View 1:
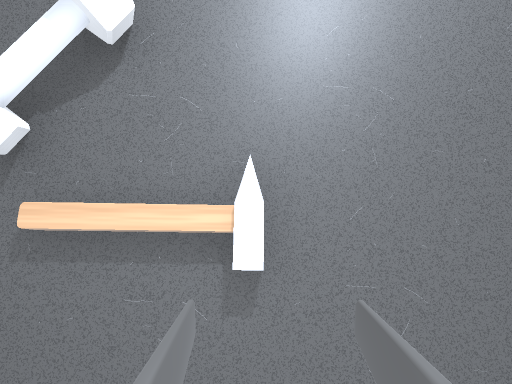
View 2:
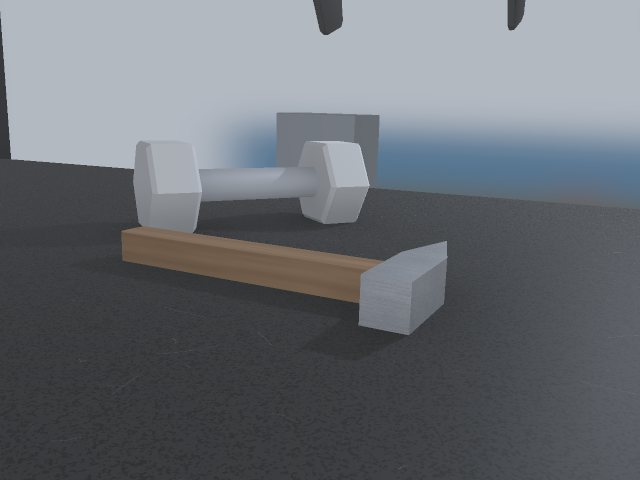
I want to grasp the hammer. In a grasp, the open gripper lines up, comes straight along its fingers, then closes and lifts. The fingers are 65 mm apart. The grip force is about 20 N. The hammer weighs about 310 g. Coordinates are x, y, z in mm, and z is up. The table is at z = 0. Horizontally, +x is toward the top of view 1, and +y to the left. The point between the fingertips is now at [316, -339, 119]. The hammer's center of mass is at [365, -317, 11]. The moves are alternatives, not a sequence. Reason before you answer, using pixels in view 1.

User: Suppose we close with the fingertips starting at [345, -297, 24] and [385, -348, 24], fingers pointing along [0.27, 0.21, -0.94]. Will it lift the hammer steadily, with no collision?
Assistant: Open fingertips: [207, 249] and [276, 194]
Their height above the table: 24 mm
Way in: clear.
The fingers overlap it by 2 mm from their tips.
They meet a corner or a slope.
That's too steep for friction to hold.
Answer: No

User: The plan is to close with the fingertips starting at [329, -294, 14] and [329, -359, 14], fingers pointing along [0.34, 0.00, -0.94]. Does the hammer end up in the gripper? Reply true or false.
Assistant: Open fingertips: [204, 270] and [290, 270]
Their height above the table: 14 mm
Way in: clear.
The fingers overlap it by 8 mm from their tips.
Width at the pads: 22 mm
Once gripped, the pads press on it head-on.
Weight: about 310 g
Center of mass: [236, 222]
The pads can hold that.
Answer: true

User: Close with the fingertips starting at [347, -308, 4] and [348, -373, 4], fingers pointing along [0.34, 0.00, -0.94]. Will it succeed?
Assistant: Open fingertips: [225, 245] and [306, 245]
Their height above the table: 4 mm
Way in: clear.
The fingers overlap it by 23 mm from their tips.
Width at the pads: 25 mm
Once gripped, the pads press on it head-on.
Weight: about 310 g
Center of mass: [236, 222]
The pads can hold that.
Answer: Yes

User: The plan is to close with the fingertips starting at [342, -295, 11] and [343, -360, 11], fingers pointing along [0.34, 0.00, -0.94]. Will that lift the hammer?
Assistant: Open fingertips: [207, 252] and [291, 251]
Their height above the table: 11 mm
Way in: clear.
The fingers overlap it by 15 mm from their tips.
Width at the pads: 22 mm
Once gripped, the pads press on it head-on.
Weight: about 310 g
Center of mass: [236, 222]
The pads can hold that.
Answer: Yes

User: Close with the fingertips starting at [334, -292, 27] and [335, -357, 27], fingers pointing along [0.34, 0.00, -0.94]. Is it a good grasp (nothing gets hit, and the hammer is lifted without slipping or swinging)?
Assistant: Open fingertips: [199, 263] and [290, 262]
Their height above the table: 27 mm
Way in: clear.
Between the pads: nothing. They close 3 mm short of it.
Answer: No
